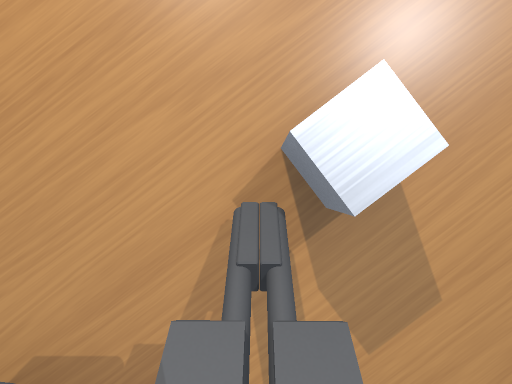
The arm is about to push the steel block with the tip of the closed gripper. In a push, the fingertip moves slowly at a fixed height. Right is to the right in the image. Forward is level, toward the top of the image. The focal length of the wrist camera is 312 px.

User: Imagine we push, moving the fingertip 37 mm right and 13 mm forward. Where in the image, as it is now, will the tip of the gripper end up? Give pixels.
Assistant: (353, 183)

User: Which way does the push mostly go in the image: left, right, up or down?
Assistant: right

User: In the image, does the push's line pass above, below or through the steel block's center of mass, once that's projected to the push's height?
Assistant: Below it

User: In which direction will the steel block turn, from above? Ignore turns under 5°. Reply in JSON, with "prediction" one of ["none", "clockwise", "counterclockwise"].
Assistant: {"prediction": "counterclockwise"}

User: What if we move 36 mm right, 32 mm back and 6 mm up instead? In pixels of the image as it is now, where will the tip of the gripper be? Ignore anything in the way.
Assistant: (355, 301)
